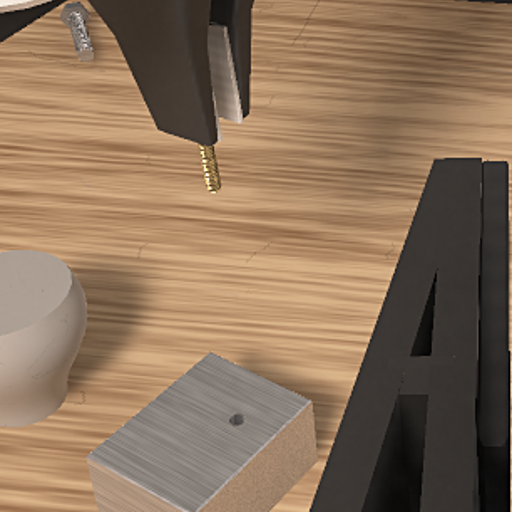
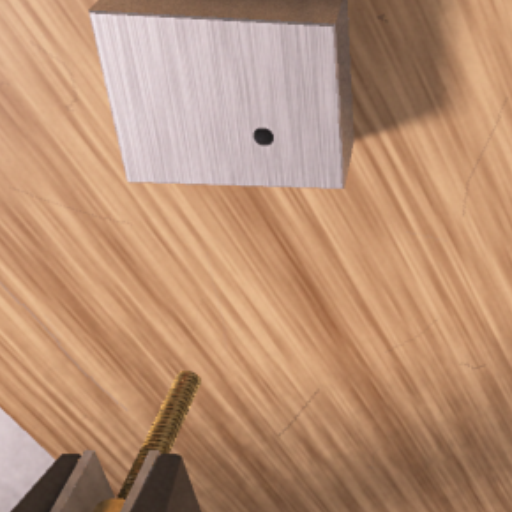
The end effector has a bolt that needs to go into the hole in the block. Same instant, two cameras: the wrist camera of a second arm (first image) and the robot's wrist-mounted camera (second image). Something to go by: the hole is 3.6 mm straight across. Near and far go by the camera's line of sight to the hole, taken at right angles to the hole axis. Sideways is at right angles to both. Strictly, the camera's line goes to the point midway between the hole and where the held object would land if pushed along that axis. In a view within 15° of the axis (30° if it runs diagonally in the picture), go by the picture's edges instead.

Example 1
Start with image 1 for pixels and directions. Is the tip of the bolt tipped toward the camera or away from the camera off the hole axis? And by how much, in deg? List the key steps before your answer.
Tip at [214, 188]
10 mm back along its center line: [206, 148]
If it were straight, that would be at [208, 146]
The difference has a component of 1.6 px toward the camera
At about 2.71 px/mm, that's 1.6 / 2.71 = 0.6 mm
Its rear end leans asin(0.6 / 10) = 3° that way, so its tip points away from the camera
Answer: Away, 3°
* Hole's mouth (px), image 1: [237, 419]
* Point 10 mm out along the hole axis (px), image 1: [232, 386]
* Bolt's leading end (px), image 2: [189, 378]
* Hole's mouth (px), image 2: [263, 136]
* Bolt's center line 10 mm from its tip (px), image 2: [159, 441]
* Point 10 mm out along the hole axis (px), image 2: [253, 164]
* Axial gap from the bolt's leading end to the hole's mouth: 61.6 mm
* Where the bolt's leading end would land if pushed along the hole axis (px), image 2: [274, 139]
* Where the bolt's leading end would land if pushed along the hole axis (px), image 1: [244, 415]

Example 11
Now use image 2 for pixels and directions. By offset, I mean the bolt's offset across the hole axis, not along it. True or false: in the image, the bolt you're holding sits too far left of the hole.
False

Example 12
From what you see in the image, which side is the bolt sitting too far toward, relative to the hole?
The right
